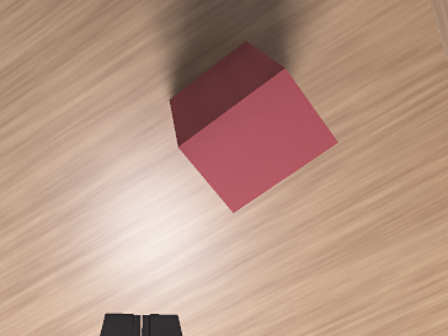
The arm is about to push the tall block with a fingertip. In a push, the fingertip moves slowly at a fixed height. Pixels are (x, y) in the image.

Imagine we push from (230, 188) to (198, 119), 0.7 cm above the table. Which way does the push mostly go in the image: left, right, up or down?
up

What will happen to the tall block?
It slides, and turns clockwise by about 40° (seen from above).
